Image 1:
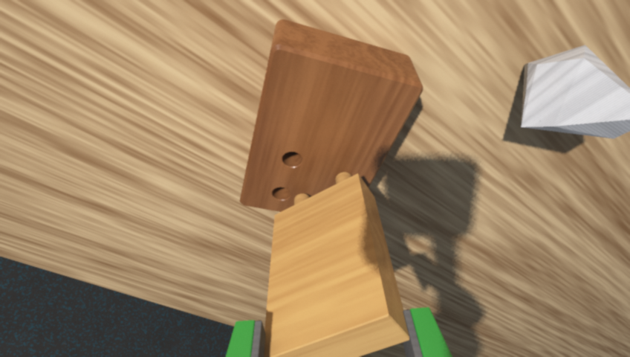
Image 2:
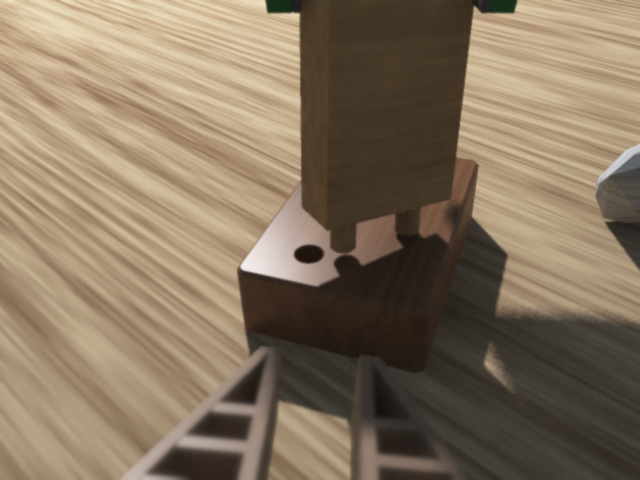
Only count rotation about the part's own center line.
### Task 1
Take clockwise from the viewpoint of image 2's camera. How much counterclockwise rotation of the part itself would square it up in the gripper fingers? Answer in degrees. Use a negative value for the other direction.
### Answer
-28
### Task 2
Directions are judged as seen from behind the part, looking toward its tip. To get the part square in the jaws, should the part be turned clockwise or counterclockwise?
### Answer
clockwise
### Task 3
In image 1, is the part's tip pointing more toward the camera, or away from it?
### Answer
away
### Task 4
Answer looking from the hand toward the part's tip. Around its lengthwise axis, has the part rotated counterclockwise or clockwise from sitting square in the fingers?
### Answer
counterclockwise
